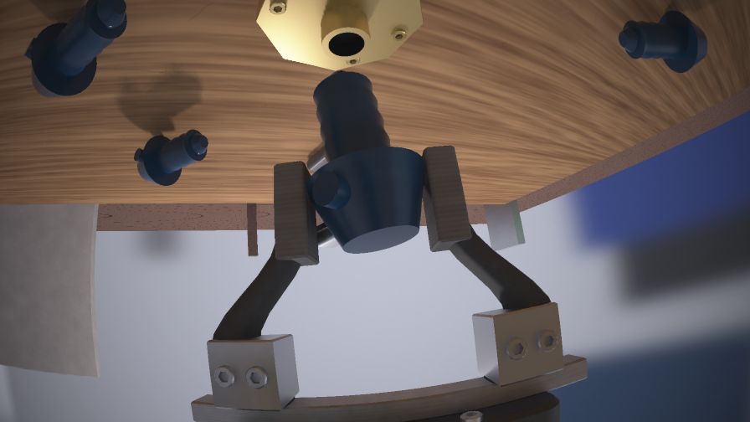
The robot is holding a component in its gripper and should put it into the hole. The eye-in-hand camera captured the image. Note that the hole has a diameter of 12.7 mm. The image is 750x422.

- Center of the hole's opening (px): [346, 44]
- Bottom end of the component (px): [339, 78]
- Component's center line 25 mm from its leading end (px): [355, 140]
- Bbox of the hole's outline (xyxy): [328, 32, 364, 56]
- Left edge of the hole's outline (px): [328, 46]
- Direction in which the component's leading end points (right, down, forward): [-0.24, -0.91, 0.35]
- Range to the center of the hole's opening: 12.0 cm
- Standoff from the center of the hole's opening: 16.0 mm
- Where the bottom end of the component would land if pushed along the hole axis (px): [336, 43]
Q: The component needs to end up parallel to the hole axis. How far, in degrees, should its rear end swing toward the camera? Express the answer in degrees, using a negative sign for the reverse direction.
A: -6.3
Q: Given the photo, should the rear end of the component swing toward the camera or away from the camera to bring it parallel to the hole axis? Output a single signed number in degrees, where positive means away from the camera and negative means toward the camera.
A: 6.3
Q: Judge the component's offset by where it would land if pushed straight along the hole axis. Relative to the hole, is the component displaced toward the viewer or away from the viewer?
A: Toward the viewer
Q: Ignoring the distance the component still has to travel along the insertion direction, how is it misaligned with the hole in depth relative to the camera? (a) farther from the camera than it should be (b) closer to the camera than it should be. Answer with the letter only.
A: b
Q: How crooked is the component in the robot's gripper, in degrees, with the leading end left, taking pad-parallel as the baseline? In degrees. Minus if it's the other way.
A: 7.7
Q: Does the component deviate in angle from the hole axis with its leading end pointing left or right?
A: Left
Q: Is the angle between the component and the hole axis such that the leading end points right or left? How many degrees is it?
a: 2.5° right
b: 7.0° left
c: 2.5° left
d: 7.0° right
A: b
